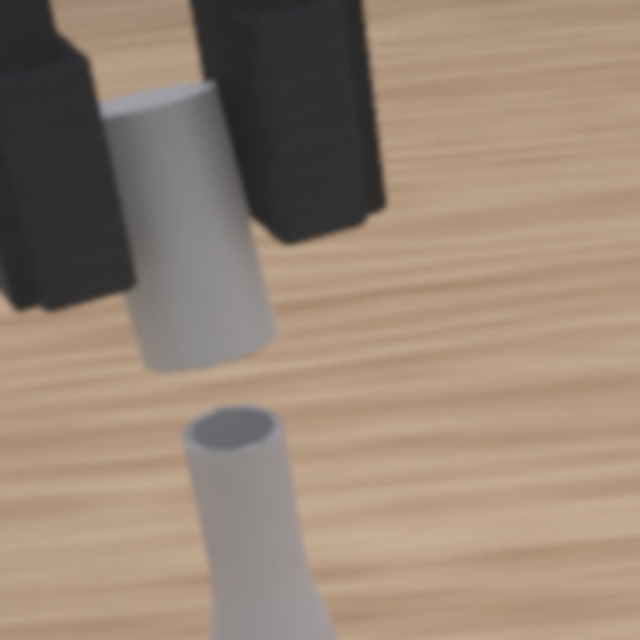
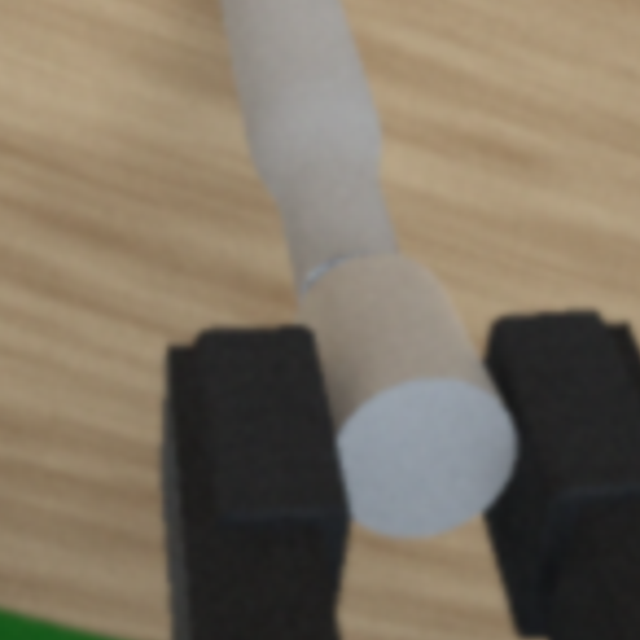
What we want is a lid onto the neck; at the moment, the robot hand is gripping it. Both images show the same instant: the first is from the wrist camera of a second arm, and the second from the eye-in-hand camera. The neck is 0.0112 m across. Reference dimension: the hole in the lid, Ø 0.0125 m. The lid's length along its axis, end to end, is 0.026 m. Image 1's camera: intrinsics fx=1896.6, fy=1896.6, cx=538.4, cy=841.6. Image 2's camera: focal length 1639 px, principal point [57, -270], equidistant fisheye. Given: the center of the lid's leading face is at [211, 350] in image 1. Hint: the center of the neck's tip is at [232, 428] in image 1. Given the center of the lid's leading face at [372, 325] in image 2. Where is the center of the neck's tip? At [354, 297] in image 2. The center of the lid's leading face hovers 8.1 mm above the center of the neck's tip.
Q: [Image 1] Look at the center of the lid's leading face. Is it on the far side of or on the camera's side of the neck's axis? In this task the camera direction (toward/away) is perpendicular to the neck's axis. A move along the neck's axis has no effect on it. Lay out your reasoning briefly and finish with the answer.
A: Image 1: leading end at [211, 350], neck at [232, 428]
Image 2: leading end at [372, 325], neck at [354, 297]
Let g be the gap along the axis, d the offset away from image 1's camera, and s the offset to the right in image 1
s ≈ -0.6 mm
In image 1 it looks 8.5 mm out along the axis: 0.88 g + 0.47 d = 8.5
In image 2 it looks 3.0 mm out along the axis: 0.64 g - 0.65 d + 0.41 s = 3.0
Solving: g = 8.1 mm, d = 3.0 mm
Final answer: Far side

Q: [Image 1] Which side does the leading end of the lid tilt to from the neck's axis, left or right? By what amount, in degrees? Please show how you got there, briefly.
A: Leading end at [211, 350]
20 mm back along its center line: [158, 160]
If it were straight, that would be at [176, 169]
The difference has a component of 16.6 px left
At about 9.87 px/mm, that's 16.6 / 9.87 = 1.7 mm
Its rear end leans asin(1.7 / 20) = 5° that way, so its leading end points right
Final answer: 5° right

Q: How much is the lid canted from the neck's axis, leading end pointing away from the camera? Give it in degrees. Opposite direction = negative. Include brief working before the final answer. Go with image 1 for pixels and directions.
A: If it were straight, the lid would be seen about 64° from end-on
It's seen about 77° from end-on
Its rear end leans 77 - 64 = 13° away from the camera, so its leading end points towards the camera
Final answer: -13
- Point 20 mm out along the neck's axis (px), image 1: [199, 255]
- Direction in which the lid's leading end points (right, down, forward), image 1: [0.19, 0.85, 0.49]
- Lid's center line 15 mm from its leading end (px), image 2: [400, 398]
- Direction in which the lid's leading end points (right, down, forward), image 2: [0.02, -0.09, 1.00]
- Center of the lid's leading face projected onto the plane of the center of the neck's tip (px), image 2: [359, 274]
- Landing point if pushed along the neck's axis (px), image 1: [224, 417]
